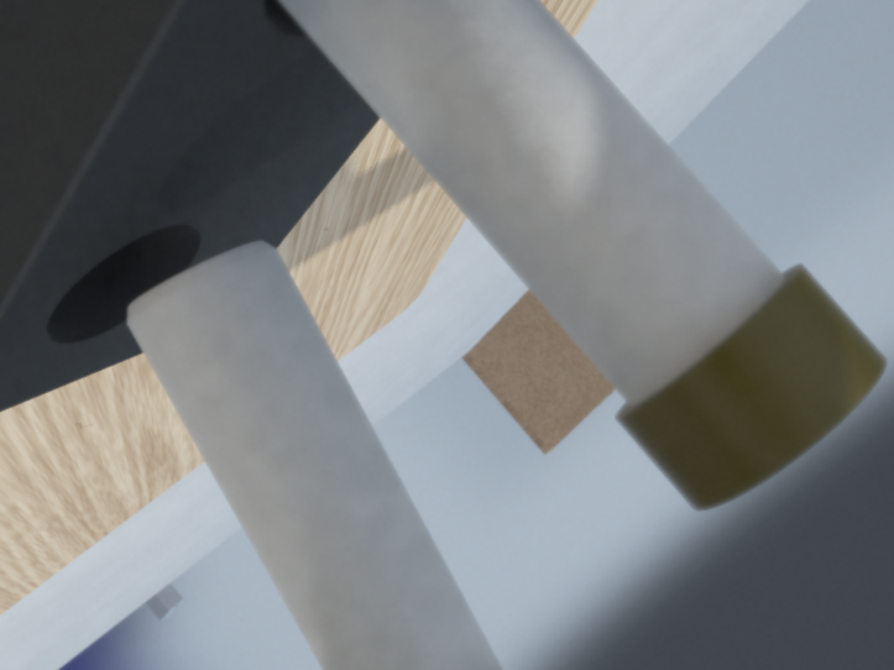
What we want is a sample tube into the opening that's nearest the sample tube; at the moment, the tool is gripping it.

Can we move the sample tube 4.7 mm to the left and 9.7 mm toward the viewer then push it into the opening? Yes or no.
No. That move goes the wrong way. Tilt the sample tube's back end 11° to the right and 12° toward the viewer, pivoting on its tip. Move the sample tube 4.7 mm to the left and 9.7 mm away from the viewer. Then slide it straight in.
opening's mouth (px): [127, 285]
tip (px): [197, 274]
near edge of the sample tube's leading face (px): [191, 268]
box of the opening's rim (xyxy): [46, 224, 201, 343]
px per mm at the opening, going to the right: 12.2
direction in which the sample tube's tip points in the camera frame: [-0.46, -0.88, -0.12]
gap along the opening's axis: 6.0 mm
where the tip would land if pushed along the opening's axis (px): [146, 213]
